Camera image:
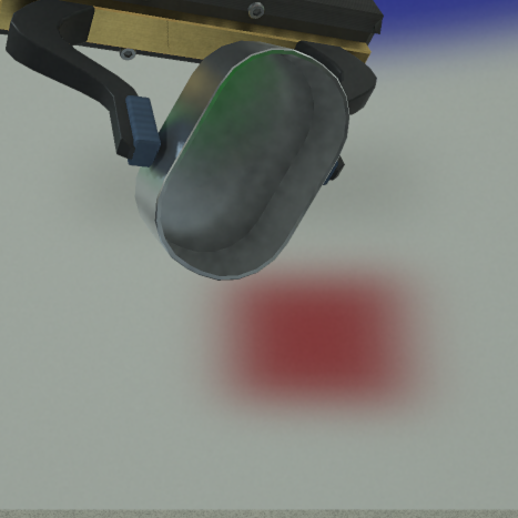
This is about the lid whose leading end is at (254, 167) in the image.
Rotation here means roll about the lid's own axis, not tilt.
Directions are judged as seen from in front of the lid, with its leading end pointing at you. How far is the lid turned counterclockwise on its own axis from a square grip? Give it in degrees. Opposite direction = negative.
-21
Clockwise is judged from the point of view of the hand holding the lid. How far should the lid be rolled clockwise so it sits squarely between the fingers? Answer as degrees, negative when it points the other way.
21
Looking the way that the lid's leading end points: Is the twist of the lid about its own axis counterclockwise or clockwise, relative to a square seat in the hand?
counterclockwise
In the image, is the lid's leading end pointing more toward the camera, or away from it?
toward
